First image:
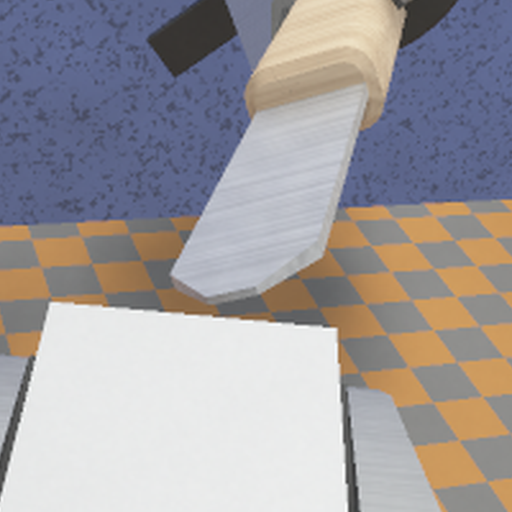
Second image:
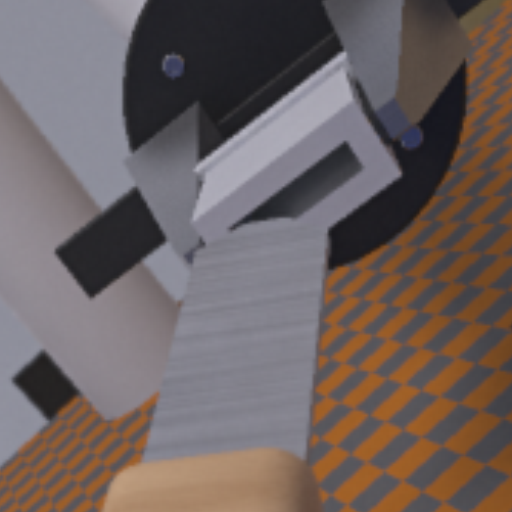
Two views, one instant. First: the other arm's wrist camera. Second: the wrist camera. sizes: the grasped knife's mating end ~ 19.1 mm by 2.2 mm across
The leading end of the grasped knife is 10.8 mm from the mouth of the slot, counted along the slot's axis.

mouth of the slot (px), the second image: [295, 199]
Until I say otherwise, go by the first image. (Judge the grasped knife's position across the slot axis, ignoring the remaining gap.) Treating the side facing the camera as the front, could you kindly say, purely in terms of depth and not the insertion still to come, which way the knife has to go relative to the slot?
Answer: Toward the back
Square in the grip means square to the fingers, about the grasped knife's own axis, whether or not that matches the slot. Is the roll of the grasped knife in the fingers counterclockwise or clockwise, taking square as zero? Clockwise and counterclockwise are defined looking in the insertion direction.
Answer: counterclockwise
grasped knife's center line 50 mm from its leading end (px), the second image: [234, 403]
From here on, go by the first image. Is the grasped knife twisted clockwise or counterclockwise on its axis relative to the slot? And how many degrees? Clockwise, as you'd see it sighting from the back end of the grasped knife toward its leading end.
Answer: clockwise, 25°
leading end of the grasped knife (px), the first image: [232, 296]
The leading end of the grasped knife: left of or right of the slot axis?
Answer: right
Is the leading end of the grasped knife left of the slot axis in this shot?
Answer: no
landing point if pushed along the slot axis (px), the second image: [267, 208]
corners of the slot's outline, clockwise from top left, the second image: [227, 229], [346, 140], [364, 168], [246, 256]
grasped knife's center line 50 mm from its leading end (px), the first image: [294, 145]
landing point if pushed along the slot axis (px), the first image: [229, 356]
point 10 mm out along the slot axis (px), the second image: [295, 212]
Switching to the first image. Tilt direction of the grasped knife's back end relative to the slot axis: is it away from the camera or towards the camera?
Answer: away
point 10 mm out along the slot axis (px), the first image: [194, 306]
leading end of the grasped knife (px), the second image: [266, 223]
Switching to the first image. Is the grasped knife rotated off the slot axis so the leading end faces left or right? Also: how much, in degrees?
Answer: left, 10°
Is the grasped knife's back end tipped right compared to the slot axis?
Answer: yes
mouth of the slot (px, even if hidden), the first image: [189, 362]
